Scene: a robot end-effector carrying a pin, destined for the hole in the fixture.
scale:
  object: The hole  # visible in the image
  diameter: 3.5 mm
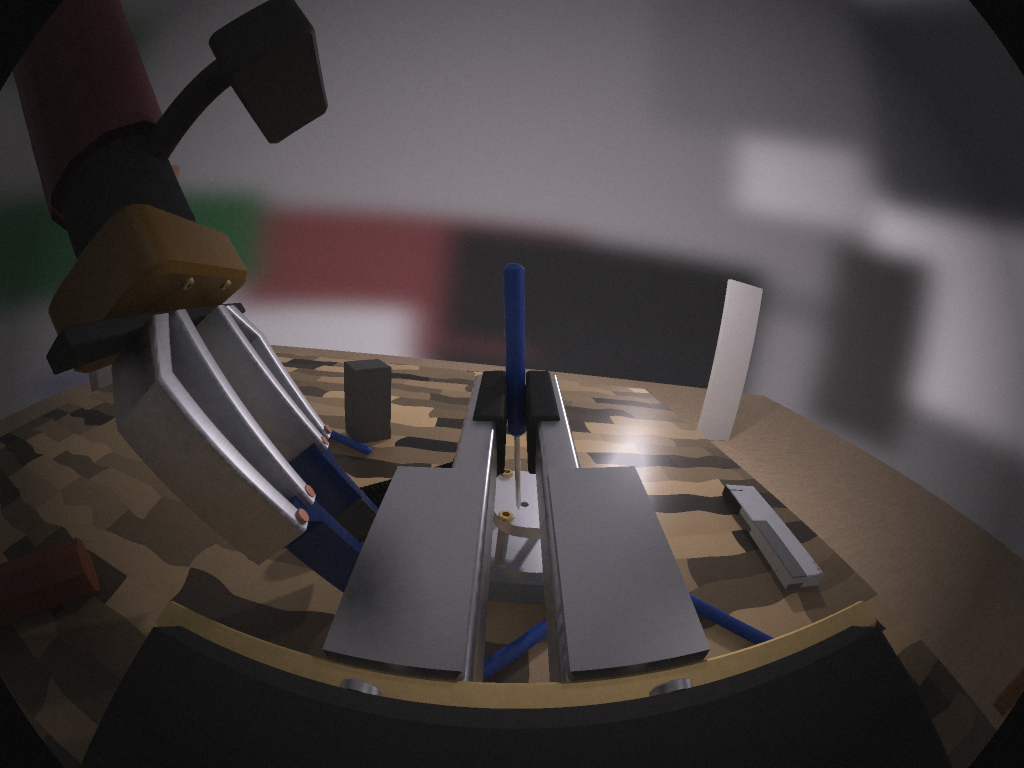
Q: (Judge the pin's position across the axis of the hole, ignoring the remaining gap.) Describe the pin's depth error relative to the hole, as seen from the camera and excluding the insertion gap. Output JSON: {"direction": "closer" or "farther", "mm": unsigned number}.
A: {"direction": "closer", "mm": 8}

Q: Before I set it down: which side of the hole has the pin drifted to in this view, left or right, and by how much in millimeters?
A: Left, 2 millimeters

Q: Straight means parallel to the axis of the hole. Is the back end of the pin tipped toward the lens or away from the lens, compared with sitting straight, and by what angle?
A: Toward the lens, 7°

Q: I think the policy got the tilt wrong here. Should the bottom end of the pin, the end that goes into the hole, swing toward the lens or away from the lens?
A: toward

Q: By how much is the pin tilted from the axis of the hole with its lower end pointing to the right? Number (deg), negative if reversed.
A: 7

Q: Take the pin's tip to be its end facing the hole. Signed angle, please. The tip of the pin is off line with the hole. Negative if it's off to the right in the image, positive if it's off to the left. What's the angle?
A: -7°

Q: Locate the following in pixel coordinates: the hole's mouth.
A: (524, 504)

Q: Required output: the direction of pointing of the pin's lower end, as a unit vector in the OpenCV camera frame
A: [0.02, 0.93, 0.37]

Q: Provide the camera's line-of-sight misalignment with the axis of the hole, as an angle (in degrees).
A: 56 degrees

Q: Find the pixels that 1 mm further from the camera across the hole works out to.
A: 1.2

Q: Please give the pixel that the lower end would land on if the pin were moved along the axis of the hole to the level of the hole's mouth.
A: (518, 513)

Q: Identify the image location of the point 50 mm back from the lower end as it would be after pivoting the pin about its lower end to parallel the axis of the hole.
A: (534, 400)

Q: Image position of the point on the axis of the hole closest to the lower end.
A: (524, 501)
